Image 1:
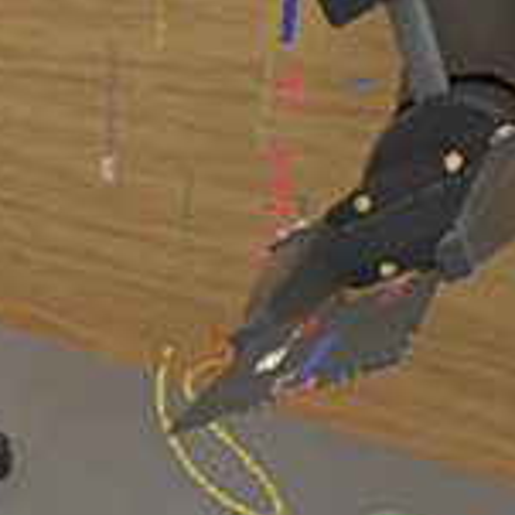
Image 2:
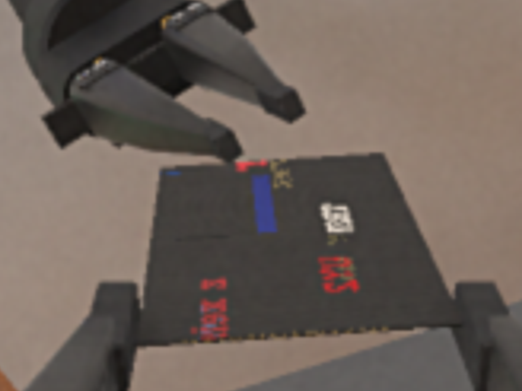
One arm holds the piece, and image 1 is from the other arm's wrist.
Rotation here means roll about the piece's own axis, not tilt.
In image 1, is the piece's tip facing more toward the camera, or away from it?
toward
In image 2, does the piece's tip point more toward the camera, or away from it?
away
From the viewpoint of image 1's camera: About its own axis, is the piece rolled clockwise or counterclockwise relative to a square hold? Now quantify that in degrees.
clockwise, 3°
